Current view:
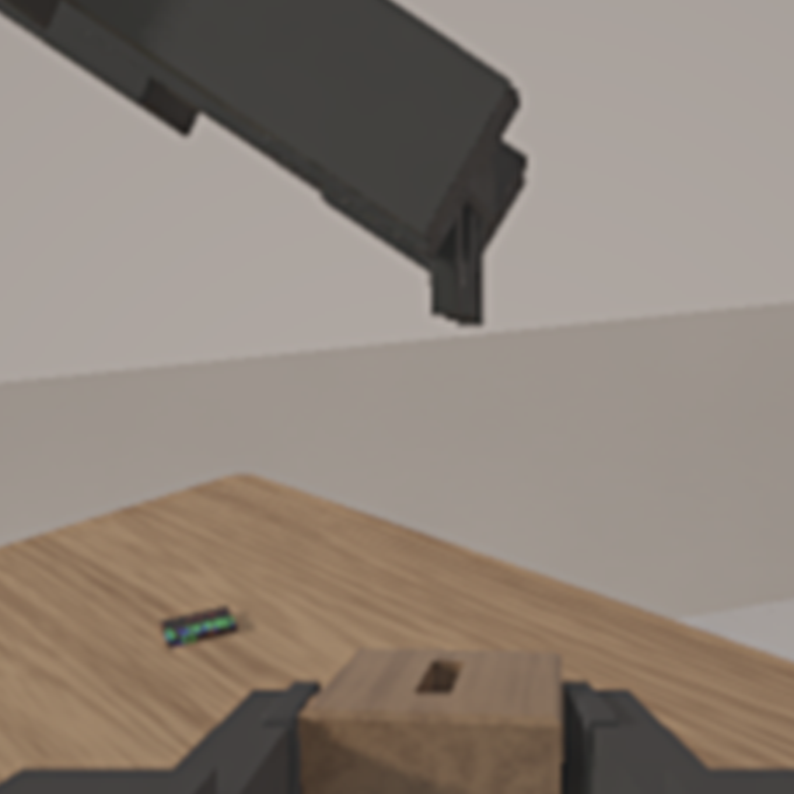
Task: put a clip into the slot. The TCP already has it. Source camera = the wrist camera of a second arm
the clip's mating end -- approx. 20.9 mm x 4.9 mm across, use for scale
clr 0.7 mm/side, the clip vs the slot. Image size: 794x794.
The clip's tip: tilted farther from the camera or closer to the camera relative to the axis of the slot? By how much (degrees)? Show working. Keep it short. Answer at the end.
If it were straight, the clip would be seen about 97° from end-on
It's seen about 97° from end-on
Its back end leans 97 - 97 = 0°
Final answer: 0 deg

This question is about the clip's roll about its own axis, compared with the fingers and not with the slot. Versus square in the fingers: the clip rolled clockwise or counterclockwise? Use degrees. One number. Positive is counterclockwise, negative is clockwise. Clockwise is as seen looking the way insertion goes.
-7

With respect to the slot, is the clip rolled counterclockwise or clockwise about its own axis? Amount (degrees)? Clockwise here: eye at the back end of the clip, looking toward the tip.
7 deg clockwise

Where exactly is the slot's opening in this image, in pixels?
[440, 676]

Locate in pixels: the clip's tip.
[458, 320]

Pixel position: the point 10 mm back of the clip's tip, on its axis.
[458, 257]

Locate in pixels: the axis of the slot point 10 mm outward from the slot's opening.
[440, 621]

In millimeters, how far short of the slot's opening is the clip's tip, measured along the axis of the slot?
60.7 mm

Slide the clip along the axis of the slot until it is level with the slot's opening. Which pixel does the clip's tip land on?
[461, 665]

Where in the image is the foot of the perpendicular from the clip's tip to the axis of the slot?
[436, 315]
